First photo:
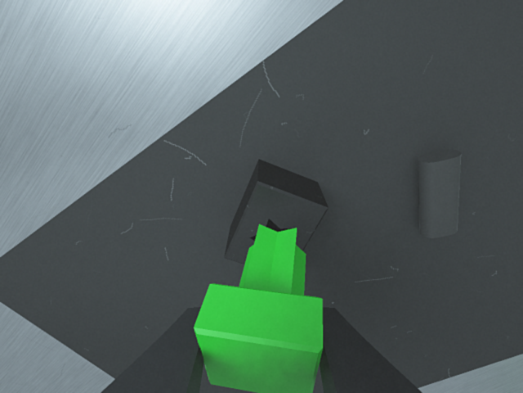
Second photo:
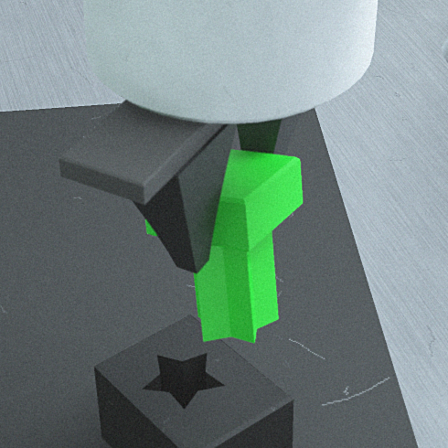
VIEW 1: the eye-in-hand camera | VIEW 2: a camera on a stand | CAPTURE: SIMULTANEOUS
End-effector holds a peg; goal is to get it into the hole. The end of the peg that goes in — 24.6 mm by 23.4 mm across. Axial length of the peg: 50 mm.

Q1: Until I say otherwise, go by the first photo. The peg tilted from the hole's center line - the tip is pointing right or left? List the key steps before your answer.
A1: Tip at (277, 244)
30 mm back along its center line: (267, 308)
If it were straight, that would be at (281, 299)
The difference has a component of 14.5 px left
At about 3.0 px/mm, that's 14.5 / 3.0 = 4.8 mm
Its tail end leans asin(4.8 / 30) = 9° that way, so its tip points right
Answer: Right
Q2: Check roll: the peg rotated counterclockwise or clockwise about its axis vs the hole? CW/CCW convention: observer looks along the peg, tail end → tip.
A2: Counterclockwise
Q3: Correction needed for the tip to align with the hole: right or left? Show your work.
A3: Tip at (277, 244), hole at (274, 239)
Gap along the axis ≈ 30.7 mm
Pushed straight in, it lands at (275, 209)
Its miss has a component of 2.2 px right
Scale that way ≈ 1.86 px/mm
Offset = 2.2 / 1.86 = 1.2 mm
Answer: Left
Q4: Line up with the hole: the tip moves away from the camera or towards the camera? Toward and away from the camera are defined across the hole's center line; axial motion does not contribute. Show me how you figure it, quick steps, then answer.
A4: The first photo: tip at (277, 244), hole at (274, 239)
The second photo: tip at (235, 324), hole at (183, 377)
Let g be the gap along the axis, d the offset away from the first photo's camera, and s the offset to the right in the first photo
s ≈ 1.2 mm
In the first photo it looks 2.2 mm out along the axis: 0.58 g + 0.81 d - 0.01 s = 2.2
In the second photo it looks 16.4 mm across the axis (right is positive): -0.88 d - 0.47 s = 16.4
Solving: g = 30.7 mm, d = -19.3 mm
Answer: Away
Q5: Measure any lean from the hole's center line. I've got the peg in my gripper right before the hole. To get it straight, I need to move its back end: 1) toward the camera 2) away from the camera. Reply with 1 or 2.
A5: 1
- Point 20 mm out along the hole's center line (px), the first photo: (275, 263)
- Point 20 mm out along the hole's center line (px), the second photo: (180, 331)
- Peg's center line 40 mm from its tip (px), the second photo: (224, 202)
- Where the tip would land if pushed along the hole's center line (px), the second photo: (236, 398)
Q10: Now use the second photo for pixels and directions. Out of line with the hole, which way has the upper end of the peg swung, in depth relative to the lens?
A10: Away from the lens
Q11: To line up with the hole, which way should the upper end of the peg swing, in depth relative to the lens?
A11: Toward the lens
